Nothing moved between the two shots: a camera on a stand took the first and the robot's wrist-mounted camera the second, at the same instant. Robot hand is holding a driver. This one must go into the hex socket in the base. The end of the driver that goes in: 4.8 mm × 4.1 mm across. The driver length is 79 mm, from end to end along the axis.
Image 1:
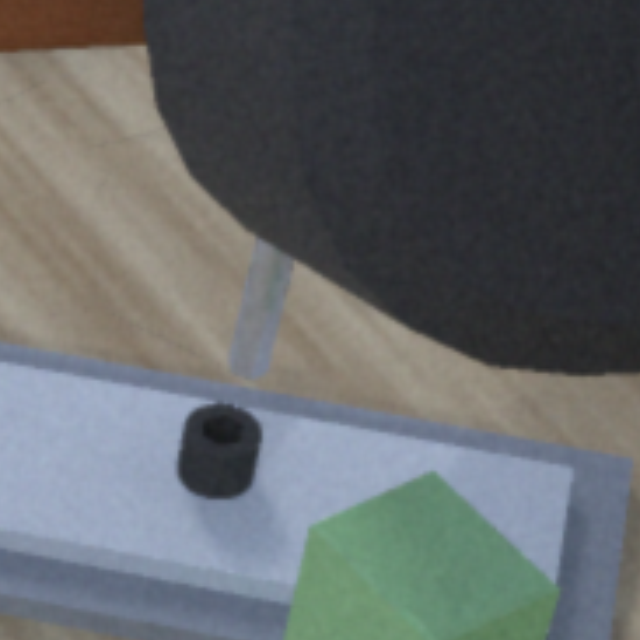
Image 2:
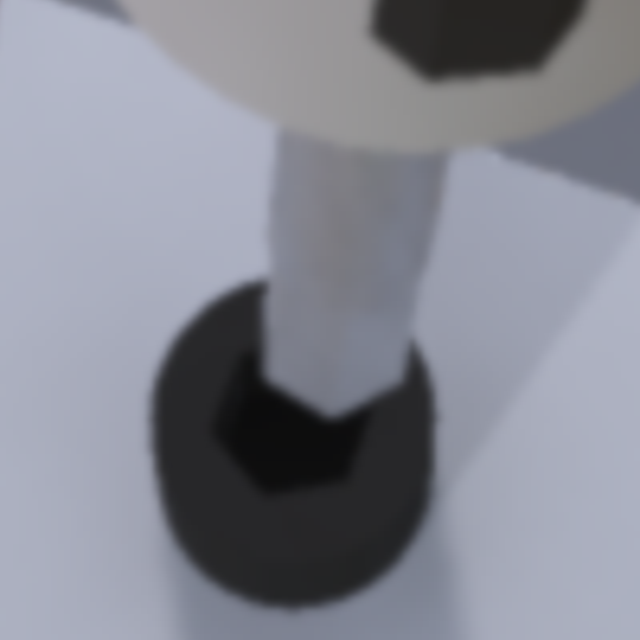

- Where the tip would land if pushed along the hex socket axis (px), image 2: (335, 422)
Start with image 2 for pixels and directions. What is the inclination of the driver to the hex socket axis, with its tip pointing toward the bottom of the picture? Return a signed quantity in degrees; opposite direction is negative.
2
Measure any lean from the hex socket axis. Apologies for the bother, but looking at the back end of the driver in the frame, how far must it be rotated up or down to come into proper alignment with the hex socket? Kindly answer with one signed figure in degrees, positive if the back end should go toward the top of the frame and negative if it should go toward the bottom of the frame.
-2°
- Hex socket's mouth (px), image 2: (292, 416)
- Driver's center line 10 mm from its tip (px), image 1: (263, 297)
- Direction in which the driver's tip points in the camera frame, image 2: [-0.06, 0.51, 0.86]
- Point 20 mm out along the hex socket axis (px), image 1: (248, 296)
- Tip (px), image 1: (247, 368)
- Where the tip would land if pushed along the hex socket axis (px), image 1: (234, 430)
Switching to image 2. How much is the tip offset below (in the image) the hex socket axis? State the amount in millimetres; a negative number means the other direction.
0.2
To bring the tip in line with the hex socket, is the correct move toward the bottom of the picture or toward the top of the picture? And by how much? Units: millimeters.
0.2 mm up
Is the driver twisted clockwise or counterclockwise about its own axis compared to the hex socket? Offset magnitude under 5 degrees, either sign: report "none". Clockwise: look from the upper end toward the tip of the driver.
Counterclockwise
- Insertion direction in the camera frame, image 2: [-0.01, 0.48, 0.88]
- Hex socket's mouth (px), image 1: (223, 430)
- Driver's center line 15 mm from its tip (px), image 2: (358, 175)
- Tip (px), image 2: (333, 342)
